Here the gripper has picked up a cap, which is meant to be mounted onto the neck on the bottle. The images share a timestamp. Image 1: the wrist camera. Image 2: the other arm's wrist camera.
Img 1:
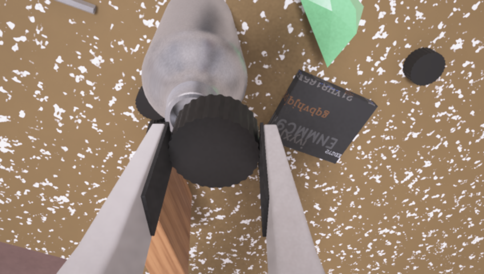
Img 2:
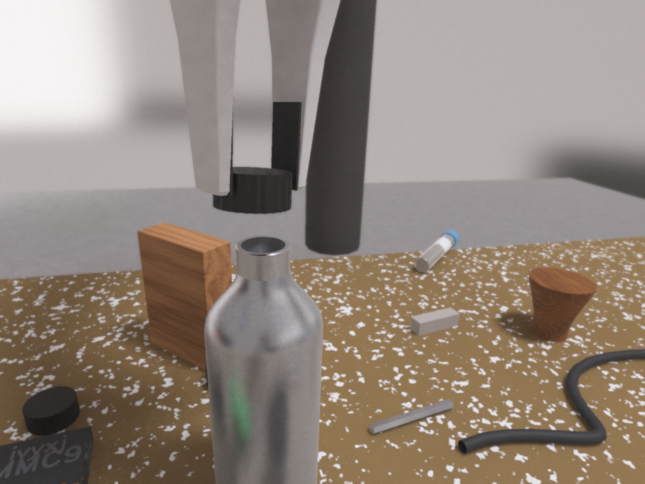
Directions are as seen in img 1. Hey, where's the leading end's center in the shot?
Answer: [216, 130]

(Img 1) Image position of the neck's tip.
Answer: [193, 118]

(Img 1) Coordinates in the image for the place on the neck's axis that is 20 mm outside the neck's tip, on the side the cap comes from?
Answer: [191, 151]

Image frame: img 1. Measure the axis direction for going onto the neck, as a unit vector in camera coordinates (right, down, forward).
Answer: [-0.09, -0.55, 0.83]

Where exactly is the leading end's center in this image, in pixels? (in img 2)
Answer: [252, 206]

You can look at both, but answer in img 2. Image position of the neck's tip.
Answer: [263, 244]

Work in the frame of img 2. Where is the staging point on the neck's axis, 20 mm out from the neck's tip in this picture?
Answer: [262, 189]

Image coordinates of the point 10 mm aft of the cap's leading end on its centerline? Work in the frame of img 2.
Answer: [253, 175]

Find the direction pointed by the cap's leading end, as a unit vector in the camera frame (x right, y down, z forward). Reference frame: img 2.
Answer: [-0.06, 0.97, 0.26]

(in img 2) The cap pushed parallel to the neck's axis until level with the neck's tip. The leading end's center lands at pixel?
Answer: [253, 254]

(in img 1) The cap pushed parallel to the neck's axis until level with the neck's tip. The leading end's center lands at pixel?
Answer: [215, 104]

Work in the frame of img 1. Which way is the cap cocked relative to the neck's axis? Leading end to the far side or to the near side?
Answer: near side

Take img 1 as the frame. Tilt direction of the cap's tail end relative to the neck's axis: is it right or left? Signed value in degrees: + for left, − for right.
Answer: 5

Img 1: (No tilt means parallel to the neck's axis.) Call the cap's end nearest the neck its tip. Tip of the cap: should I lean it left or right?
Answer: Left.

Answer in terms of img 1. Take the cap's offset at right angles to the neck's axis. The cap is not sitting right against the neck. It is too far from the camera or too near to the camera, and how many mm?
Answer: Too near to the camera, by 5.3 mm.

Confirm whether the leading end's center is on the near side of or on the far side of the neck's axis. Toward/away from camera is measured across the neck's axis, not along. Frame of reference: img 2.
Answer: near side

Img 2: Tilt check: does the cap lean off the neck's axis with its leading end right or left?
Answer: left

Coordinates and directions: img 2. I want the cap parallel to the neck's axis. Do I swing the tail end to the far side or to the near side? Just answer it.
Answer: near side

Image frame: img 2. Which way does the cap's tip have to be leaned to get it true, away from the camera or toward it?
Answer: Away
